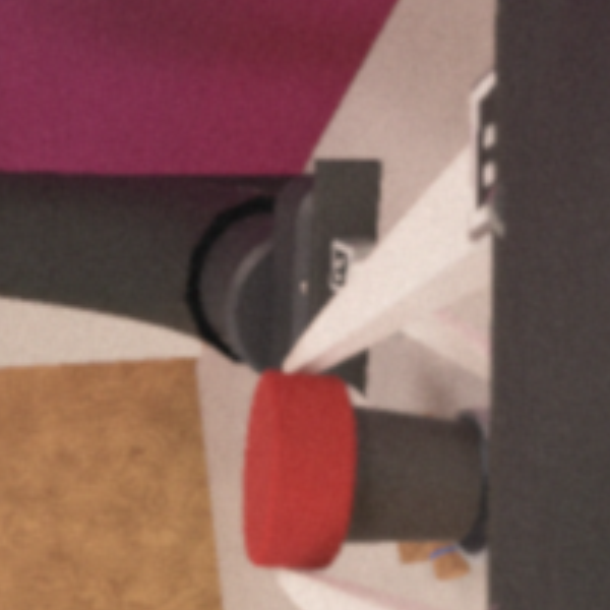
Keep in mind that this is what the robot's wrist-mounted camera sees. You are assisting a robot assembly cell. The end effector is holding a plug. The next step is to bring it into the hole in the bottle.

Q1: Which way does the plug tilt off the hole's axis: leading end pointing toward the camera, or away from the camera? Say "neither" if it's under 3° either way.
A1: neither
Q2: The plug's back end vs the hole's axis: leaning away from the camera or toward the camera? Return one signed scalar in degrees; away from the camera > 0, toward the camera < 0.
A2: -0.6
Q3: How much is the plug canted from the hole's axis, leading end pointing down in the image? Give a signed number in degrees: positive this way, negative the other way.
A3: 6.1
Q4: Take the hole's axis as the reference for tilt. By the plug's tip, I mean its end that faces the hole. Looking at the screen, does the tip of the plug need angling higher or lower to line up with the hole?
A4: Higher
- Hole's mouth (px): [467, 485]
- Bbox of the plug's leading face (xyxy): [435, 420, 481, 541]
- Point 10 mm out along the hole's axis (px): [423, 487]
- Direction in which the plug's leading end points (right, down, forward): [0.98, 0.07, 0.18]
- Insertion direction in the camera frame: [0.98, -0.04, 0.17]
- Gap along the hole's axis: 2 mm
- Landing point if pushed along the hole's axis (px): [463, 480]
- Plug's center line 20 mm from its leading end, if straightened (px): [369, 485]
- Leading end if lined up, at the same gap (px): [460, 486]
